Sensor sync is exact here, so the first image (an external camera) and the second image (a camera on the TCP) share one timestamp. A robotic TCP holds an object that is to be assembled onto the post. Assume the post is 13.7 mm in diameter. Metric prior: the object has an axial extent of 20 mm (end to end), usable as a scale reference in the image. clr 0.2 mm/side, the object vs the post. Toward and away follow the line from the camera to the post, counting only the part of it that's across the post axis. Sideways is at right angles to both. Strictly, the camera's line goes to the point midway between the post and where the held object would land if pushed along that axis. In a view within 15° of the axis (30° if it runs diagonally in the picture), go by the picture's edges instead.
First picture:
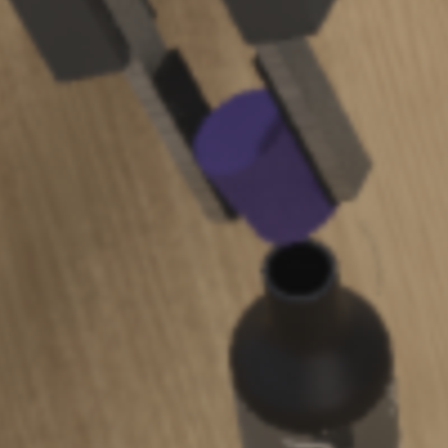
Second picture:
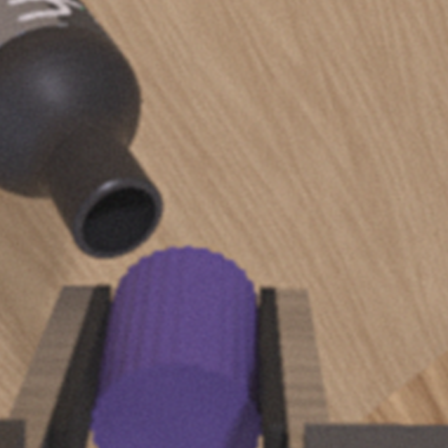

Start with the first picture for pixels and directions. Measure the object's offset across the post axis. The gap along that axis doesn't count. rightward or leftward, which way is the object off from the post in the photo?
rightward
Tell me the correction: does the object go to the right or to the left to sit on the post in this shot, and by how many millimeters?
To the left, 1.3 millimeters
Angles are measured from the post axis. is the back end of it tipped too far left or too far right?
left
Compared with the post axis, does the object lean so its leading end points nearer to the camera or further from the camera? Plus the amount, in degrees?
13° nearer
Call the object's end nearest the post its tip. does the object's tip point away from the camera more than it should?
no
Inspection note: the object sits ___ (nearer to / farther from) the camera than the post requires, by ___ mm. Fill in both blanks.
Farther from, 0.7 mm
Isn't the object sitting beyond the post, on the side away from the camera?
Yes
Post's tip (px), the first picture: x=299, y=268
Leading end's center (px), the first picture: x=298, y=202
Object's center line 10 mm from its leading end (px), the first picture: x=269, y=166
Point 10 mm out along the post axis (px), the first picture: x=295, y=238
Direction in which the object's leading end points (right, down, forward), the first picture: [0.43, 0.50, 0.76]
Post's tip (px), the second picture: x=119, y=220
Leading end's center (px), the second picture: x=186, y=306
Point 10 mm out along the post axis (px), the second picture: x=147, y=264
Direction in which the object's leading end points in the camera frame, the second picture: [0.00, -0.37, 0.93]
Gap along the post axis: 20.1 mm
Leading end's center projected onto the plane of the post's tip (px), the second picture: x=126, y=212
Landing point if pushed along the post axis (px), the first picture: x=306, y=264
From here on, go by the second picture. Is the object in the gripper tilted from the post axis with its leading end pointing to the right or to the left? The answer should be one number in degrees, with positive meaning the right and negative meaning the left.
23
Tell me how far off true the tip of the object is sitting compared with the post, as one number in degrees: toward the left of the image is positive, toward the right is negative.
-23°
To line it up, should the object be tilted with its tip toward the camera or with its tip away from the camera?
Tilt it 16° with its tip toward the camera.
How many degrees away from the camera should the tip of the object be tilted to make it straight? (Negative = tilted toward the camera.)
-16°
